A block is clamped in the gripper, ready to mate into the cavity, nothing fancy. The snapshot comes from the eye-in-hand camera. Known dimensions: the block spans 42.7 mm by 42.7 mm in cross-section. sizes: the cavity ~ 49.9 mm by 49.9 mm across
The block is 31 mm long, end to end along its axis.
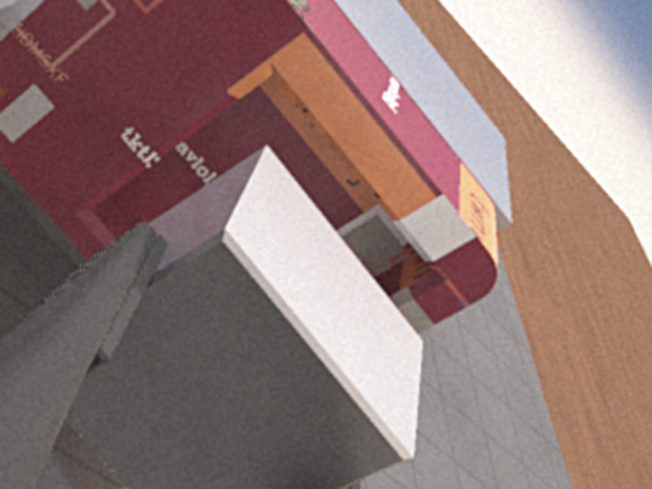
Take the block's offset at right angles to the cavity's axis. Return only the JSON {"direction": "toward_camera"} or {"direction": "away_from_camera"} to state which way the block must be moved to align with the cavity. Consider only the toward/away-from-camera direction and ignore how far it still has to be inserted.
{"direction": "away_from_camera"}
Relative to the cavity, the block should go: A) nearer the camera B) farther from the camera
B
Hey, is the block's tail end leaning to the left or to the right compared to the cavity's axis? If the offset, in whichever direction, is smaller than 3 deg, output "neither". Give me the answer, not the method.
neither
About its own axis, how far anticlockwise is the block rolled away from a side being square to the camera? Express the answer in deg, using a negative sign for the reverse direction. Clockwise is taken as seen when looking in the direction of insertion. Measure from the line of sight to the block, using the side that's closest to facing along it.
-33
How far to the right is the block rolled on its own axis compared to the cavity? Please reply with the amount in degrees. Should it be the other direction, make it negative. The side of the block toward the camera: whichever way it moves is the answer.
1
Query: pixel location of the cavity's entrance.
[254, 244]
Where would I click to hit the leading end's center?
[248, 300]
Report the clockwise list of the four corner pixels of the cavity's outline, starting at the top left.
[87, 214], [270, 77], [433, 276], [240, 386]
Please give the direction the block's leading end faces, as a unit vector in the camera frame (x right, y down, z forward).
[0.24, -0.40, 0.89]
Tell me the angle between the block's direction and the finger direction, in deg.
5
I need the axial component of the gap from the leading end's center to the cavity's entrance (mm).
25.2
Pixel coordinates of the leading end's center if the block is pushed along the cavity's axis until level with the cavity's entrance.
[274, 233]
